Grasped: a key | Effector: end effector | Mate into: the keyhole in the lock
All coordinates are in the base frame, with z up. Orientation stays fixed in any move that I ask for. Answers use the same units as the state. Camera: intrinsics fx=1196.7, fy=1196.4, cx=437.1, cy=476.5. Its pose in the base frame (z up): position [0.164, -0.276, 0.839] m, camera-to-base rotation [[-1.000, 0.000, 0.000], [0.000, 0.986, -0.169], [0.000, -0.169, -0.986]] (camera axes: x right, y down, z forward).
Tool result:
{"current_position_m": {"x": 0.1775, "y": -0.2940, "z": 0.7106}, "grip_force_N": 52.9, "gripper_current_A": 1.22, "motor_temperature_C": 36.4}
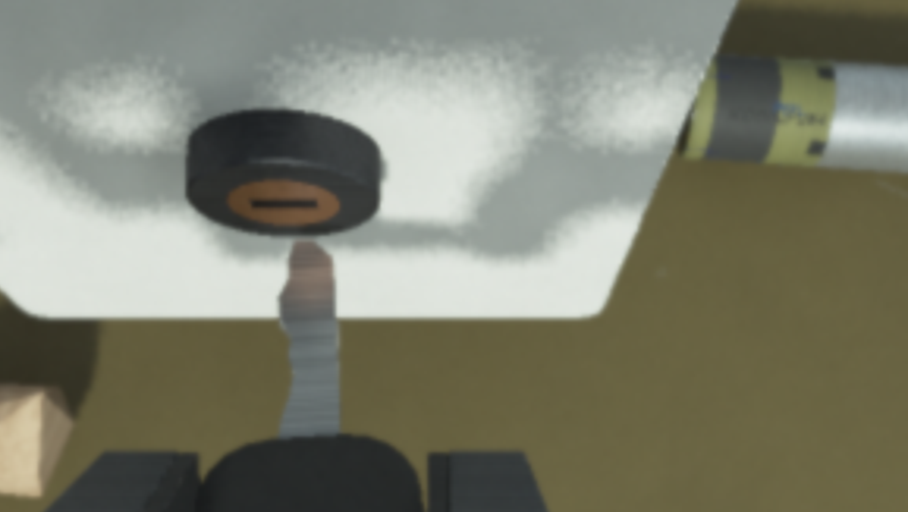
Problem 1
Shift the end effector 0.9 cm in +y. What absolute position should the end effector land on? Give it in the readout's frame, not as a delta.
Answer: {"x": 0.1775, "y": -0.2850, "z": 0.7106}

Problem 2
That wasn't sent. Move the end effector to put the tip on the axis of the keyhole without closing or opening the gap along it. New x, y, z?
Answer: {"x": 0.1794, "y": -0.2940, "z": 0.7153}
